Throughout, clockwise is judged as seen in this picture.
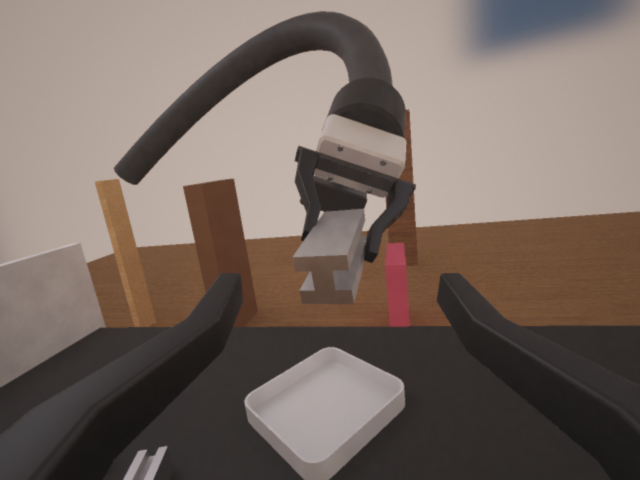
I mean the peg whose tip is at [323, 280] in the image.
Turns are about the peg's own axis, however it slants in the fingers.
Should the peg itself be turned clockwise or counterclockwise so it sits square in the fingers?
clockwise
